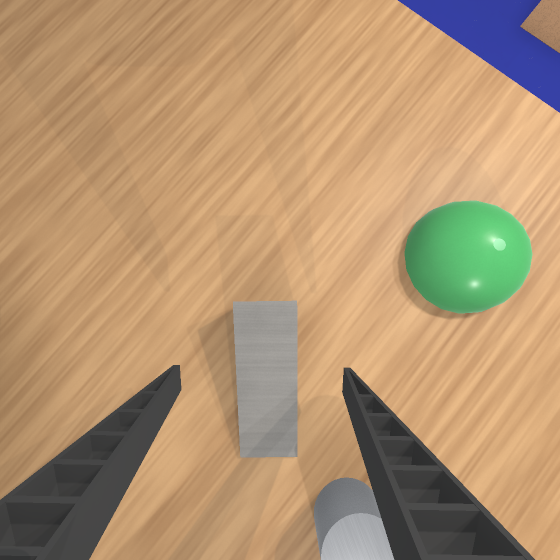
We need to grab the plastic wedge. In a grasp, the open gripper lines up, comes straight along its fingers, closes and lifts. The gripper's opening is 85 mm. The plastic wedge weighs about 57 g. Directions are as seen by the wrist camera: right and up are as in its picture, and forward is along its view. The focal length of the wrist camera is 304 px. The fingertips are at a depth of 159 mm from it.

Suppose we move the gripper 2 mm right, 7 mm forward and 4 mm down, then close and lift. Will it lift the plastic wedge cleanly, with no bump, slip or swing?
No

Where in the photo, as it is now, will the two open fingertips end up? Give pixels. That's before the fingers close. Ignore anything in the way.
(189, 380) and (344, 383)

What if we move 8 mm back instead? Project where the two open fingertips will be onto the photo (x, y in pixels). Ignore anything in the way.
(175, 382) and (346, 385)

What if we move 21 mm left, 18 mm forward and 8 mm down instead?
(155, 380) and (300, 383)

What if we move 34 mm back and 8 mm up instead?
(153, 385) and (360, 388)

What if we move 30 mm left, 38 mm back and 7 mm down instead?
(74, 426) and (287, 429)

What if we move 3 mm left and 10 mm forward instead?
(180, 371) and (333, 373)

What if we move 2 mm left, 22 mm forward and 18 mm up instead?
(188, 335) and (331, 337)
